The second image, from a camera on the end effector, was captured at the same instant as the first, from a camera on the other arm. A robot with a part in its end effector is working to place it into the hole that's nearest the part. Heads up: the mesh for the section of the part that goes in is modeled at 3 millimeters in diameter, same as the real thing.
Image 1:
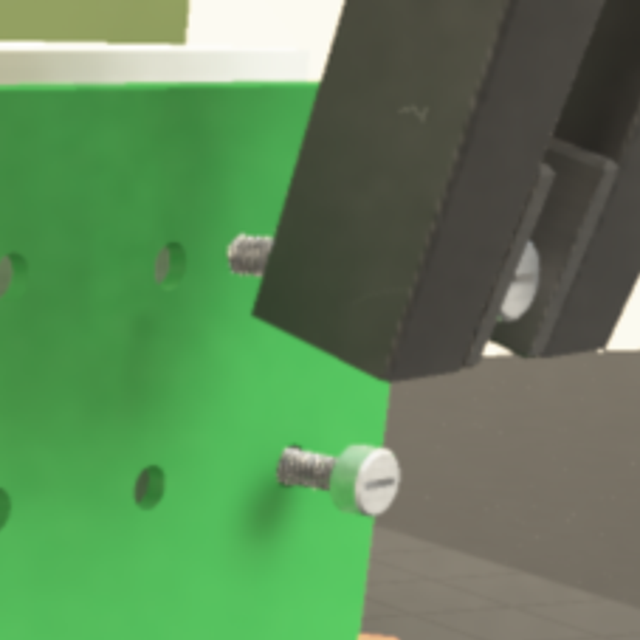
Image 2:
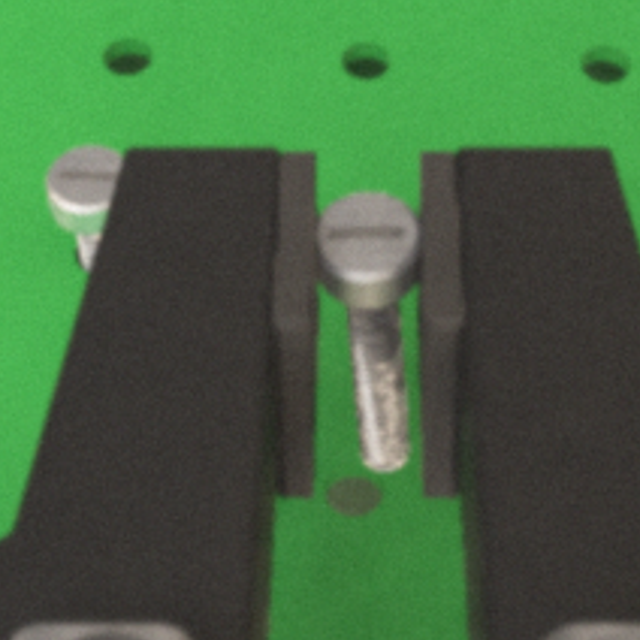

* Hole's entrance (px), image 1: [170, 266]
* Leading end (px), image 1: [238, 254]
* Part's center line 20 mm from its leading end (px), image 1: [481, 276]
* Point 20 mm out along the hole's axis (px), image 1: [389, 291]
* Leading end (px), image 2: [384, 450]
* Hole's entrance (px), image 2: [354, 489]
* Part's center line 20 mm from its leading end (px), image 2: [369, 262]
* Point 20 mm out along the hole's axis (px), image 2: [352, 315]
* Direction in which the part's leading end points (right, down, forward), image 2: [0.05, 0.64, 0.77]
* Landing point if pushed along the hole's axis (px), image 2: [384, 513]
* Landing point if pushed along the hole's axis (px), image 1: [156, 245]
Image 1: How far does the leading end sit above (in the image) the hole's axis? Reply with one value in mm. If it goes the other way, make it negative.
+1.4
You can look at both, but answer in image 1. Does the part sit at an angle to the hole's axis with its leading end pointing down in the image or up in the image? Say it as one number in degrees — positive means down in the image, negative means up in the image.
+1
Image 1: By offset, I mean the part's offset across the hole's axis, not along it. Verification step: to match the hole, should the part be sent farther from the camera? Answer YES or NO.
YES
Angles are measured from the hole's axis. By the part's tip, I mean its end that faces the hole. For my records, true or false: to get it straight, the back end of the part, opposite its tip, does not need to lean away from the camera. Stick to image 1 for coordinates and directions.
True
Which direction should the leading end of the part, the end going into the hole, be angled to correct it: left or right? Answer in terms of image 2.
left
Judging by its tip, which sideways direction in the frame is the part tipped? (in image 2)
Right
